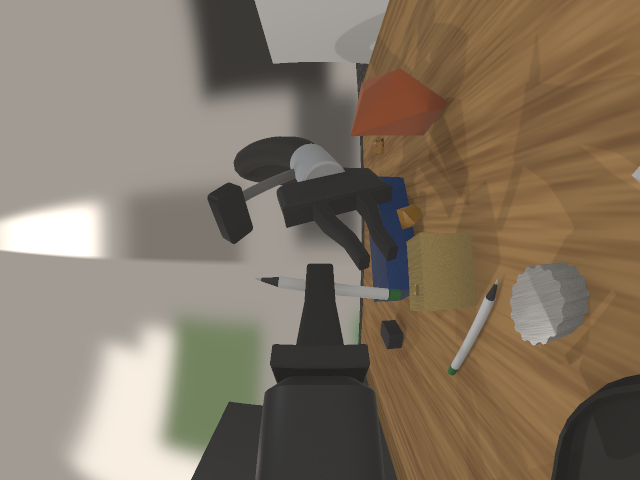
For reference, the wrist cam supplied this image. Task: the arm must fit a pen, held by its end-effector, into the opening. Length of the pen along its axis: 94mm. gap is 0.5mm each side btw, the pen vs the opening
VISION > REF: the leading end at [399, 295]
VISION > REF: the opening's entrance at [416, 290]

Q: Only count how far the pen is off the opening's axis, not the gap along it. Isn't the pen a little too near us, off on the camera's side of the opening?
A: Yes
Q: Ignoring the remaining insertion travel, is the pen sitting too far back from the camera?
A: No.
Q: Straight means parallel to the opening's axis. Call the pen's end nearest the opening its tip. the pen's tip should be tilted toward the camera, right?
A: yes
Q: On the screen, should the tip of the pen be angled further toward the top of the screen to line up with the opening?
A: Yes
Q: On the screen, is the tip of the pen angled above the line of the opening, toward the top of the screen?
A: No
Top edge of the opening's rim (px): [416, 284]
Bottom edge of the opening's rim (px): [416, 296]
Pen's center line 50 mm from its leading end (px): [326, 288]
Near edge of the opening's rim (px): [418, 289]
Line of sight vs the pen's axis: 65.2°
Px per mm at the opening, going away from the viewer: 0.5
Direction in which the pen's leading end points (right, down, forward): [0.99, 0.14, 0.09]
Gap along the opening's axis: 14 mm
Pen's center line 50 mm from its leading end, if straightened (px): [325, 297]
